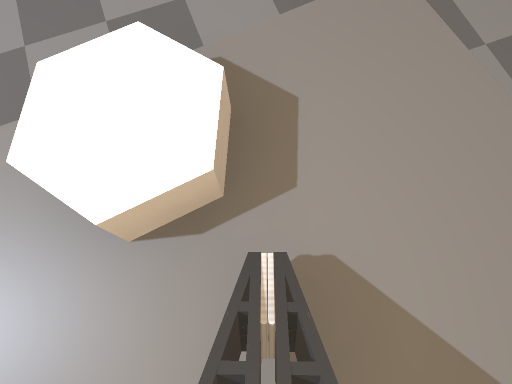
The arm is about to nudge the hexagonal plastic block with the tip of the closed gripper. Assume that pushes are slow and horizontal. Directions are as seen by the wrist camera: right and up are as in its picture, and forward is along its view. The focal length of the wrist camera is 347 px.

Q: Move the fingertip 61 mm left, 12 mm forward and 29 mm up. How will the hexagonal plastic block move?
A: It slides, and turns clockwise by about 35° (seen from above).

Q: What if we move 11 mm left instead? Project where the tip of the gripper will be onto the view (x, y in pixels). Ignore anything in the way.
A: (235, 271)

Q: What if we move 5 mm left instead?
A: (251, 271)

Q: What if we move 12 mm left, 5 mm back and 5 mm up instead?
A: (230, 260)

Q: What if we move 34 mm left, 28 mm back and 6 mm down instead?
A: (137, 319)
